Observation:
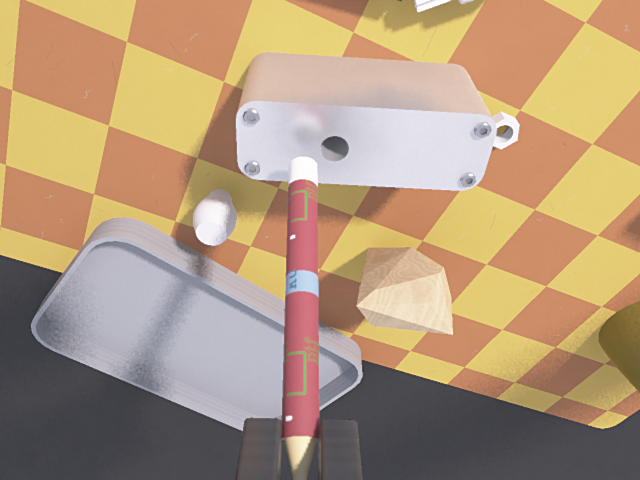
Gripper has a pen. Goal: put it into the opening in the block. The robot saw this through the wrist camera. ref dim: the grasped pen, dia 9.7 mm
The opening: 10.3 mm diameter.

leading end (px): (303, 164)
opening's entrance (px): (334, 148)
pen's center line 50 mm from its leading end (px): (301, 296)
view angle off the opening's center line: 30°
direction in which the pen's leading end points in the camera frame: [-0.01, -0.84, 0.54]
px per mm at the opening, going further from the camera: 2.5
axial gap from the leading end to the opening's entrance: 10 mm
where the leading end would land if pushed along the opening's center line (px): (303, 148)
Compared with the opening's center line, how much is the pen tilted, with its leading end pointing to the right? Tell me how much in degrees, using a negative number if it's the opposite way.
-1
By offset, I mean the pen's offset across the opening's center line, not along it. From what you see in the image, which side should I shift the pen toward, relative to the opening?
The right
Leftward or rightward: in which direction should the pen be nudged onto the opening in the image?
Rightward
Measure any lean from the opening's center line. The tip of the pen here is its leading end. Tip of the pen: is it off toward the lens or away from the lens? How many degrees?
Toward the lens, 18°
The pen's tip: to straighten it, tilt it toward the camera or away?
Away, by 18°.
